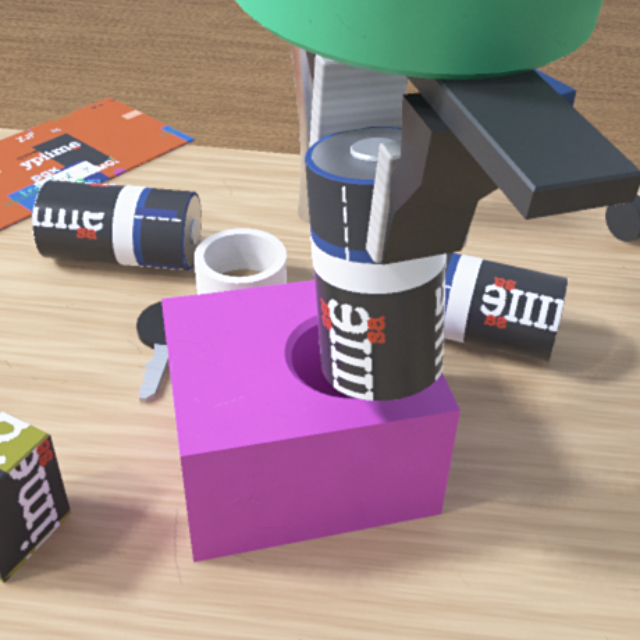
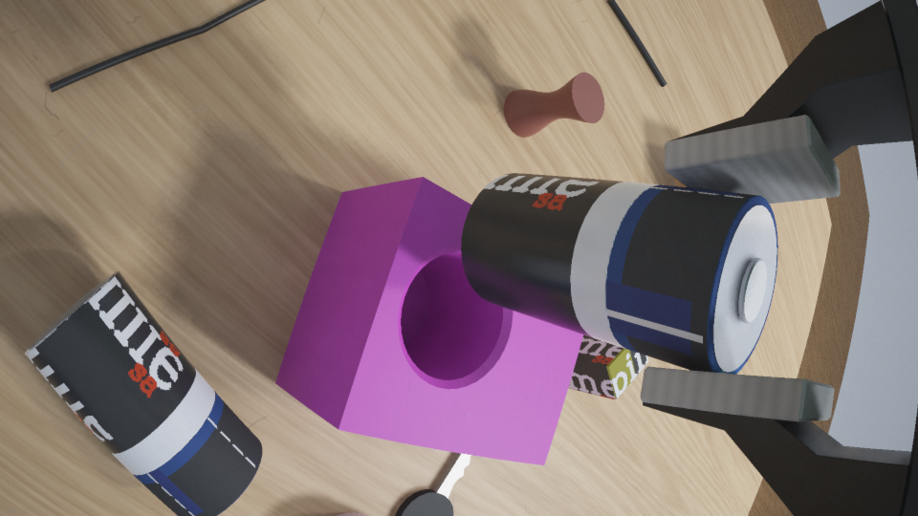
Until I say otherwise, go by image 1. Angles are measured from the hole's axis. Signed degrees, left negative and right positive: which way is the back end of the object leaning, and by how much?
-5°
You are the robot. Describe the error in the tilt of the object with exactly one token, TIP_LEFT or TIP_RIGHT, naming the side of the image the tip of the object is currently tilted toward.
TIP_RIGHT
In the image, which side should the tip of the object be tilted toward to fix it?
Left
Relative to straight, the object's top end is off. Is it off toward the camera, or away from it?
away
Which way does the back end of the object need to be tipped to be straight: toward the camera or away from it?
The back end needs to be tipped toward the camera.
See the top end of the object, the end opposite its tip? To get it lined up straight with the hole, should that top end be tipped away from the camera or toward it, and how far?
Toward the camera, 6 degrees.
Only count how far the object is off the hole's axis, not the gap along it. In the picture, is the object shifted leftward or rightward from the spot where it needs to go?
It's shifted rightward.
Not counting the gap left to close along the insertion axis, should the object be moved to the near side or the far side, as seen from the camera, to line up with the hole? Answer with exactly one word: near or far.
far
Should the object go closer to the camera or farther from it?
Farther
